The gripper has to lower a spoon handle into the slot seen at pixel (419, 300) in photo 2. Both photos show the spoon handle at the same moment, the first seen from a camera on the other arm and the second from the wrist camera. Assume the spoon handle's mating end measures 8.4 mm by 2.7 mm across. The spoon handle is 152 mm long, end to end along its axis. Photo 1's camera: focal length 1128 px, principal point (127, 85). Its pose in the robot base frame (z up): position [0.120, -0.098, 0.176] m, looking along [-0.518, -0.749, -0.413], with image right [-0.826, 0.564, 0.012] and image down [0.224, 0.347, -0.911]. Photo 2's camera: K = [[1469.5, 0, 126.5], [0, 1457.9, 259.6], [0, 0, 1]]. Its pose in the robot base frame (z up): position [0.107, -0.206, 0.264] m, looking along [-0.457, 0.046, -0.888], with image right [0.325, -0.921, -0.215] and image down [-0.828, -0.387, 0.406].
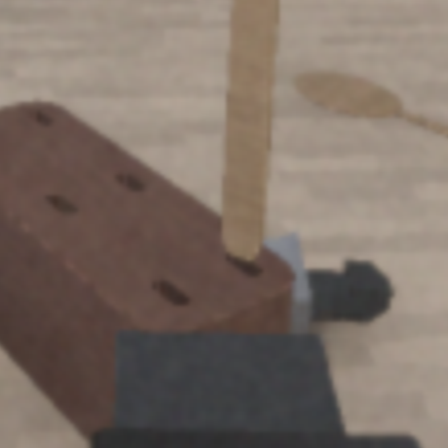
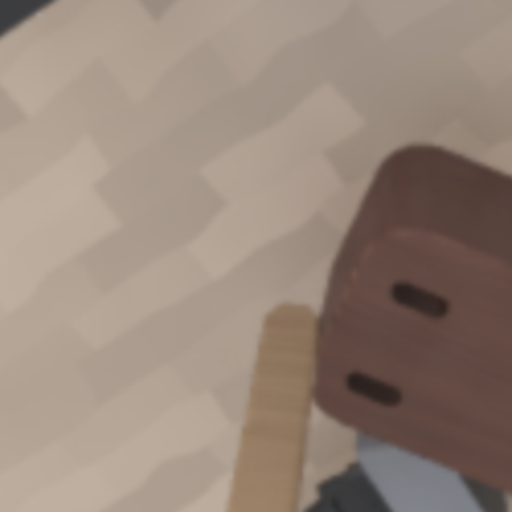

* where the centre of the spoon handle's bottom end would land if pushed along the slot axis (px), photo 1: (235, 341)
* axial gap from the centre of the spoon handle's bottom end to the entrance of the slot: 18 mm

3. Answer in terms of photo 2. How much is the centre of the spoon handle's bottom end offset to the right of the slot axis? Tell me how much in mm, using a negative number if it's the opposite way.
-18

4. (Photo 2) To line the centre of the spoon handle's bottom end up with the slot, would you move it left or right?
right
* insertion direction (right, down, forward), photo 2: [0.22, -0.41, 0.89]
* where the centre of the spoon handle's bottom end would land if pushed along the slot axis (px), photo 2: (308, 258)

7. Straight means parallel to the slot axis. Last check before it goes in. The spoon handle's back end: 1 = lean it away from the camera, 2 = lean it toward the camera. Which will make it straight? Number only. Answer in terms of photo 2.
2

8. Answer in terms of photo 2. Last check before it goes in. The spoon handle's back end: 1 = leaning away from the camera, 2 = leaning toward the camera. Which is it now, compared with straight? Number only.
1
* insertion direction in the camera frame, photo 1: [-0.01, 0.91, 0.41]

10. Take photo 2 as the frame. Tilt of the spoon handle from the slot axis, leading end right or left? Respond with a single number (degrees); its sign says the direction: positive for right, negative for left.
-2

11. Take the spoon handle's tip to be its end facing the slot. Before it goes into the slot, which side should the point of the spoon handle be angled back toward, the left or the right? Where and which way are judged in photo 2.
It should be angled back toward the right.
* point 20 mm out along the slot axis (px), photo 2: (414, 359)

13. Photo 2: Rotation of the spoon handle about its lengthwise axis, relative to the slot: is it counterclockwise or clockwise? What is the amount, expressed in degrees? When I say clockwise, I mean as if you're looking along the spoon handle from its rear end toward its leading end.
counterclockwise, 18 degrees

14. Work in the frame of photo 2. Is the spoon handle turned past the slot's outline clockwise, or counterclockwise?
counterclockwise
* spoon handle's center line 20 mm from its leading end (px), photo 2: (283, 380)
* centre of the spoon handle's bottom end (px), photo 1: (240, 255)
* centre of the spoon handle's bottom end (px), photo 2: (294, 308)
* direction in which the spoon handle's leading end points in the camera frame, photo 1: [-0.02, 0.94, 0.35]

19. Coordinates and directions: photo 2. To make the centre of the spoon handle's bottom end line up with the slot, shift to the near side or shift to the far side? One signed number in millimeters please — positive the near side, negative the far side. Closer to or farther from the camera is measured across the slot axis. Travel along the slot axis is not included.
-4

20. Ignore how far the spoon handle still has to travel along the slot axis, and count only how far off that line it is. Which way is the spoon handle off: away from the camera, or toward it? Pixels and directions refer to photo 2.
toward
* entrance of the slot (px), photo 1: (170, 292)
